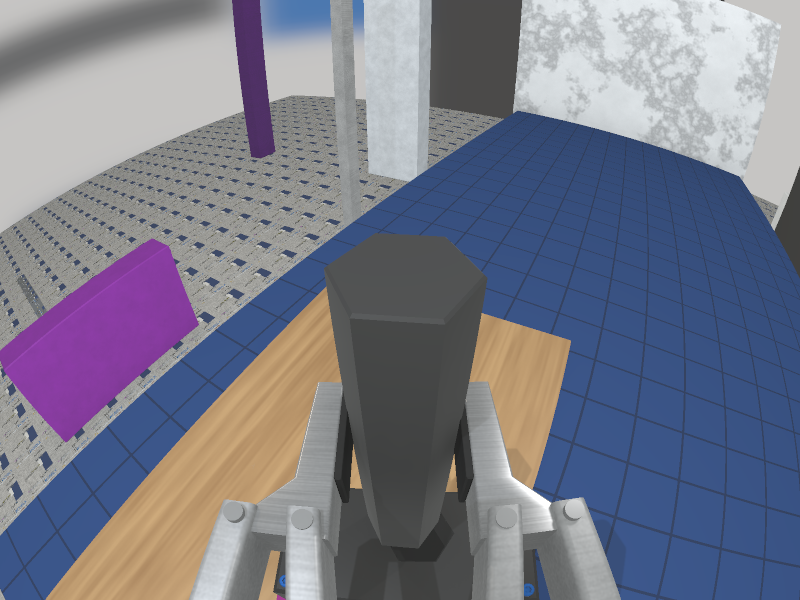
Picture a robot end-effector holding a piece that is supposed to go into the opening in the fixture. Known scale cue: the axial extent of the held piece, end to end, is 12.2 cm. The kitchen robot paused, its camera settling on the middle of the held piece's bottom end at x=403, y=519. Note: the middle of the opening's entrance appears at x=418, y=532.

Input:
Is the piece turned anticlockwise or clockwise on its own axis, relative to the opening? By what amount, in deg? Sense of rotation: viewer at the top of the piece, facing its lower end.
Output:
Clockwise, 3 degrees

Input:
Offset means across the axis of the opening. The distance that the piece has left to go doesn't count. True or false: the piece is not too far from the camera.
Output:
False

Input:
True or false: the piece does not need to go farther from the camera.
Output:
True

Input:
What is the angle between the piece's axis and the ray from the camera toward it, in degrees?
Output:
19 degrees

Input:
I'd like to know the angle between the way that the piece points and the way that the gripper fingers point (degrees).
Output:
90 degrees

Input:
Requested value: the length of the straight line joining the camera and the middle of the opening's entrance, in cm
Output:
18.0 cm

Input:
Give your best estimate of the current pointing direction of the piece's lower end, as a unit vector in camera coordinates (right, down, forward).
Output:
[0.00, 0.77, 0.63]

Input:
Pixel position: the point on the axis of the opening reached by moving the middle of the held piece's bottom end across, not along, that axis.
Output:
x=419, y=525

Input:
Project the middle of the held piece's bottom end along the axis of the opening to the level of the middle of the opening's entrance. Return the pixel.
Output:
x=403, y=527

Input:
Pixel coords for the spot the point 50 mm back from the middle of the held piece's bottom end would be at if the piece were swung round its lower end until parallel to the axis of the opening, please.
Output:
x=403, y=466

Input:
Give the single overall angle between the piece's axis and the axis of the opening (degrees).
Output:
0 degrees
